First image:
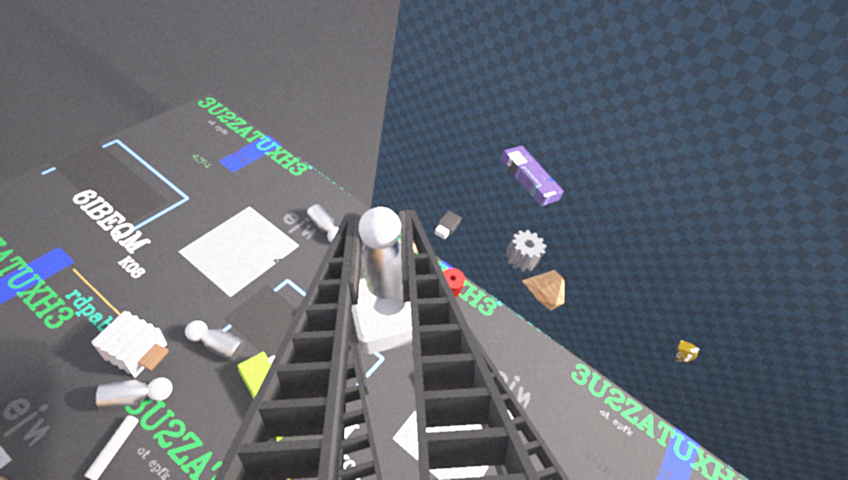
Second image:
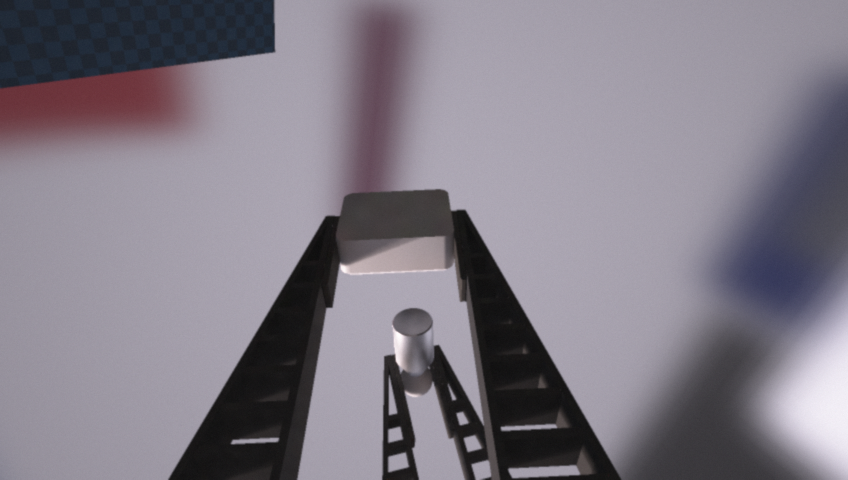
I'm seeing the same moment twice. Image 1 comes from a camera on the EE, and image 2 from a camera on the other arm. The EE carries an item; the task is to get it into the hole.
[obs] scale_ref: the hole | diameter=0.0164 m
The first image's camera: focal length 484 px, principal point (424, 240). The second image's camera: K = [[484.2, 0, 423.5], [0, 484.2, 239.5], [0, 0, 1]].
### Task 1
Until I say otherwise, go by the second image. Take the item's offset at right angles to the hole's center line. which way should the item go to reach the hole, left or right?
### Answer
left
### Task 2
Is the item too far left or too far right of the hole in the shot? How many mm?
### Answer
Right, 1.1 mm
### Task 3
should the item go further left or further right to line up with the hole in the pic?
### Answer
further left
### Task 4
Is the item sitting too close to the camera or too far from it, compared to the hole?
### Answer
Too close
